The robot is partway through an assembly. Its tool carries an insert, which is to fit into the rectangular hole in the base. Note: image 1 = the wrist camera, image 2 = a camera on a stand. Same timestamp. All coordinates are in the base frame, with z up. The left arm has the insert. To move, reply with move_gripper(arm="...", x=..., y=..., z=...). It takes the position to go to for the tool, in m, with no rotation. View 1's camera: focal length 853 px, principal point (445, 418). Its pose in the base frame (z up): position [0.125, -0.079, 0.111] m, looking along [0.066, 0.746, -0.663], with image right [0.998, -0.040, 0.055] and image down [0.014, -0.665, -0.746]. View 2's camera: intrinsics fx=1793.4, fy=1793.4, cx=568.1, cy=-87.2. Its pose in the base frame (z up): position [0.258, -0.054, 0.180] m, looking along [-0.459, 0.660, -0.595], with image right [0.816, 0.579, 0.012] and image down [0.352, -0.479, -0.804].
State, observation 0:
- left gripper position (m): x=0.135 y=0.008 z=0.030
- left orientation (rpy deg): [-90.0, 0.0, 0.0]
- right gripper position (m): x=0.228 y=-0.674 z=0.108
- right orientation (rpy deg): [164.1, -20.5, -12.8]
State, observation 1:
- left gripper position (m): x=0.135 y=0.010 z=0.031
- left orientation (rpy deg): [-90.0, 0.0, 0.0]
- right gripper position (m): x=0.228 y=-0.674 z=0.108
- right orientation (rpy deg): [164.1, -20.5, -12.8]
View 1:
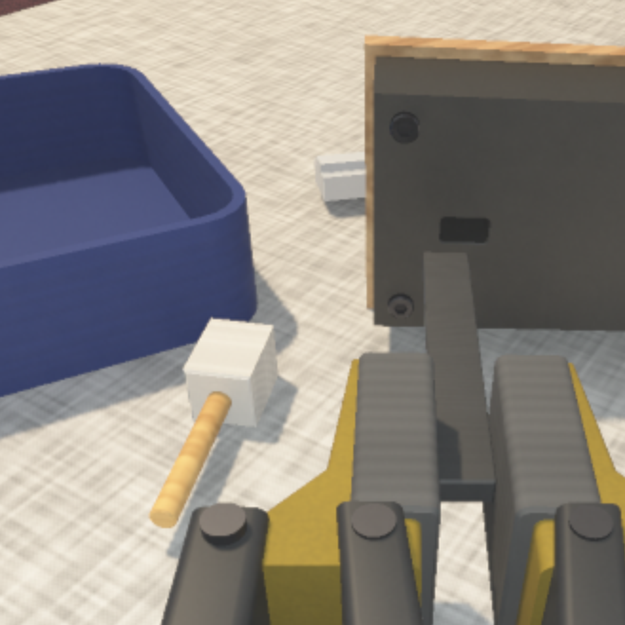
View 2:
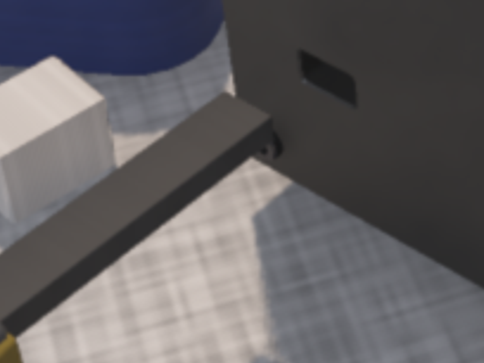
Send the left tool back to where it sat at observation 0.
move_gripper(arm="left", x=0.135, y=0.008, z=0.030)
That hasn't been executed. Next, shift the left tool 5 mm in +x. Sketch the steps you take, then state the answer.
Now at x=0.135 y=0.010 z=0.031
Move by x=0.005 y=0.000 z=0.000
x: 0.135 + 0.005 = 0.140
y: 0.010 + 0.000 = 0.010
z: 0.031 + 0.000 = 0.031
Answer: move_gripper(arm="left", x=0.140, y=0.010, z=0.031)
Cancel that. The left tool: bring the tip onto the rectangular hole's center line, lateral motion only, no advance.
move_gripper(arm="left", x=0.139, y=0.010, z=0.032)
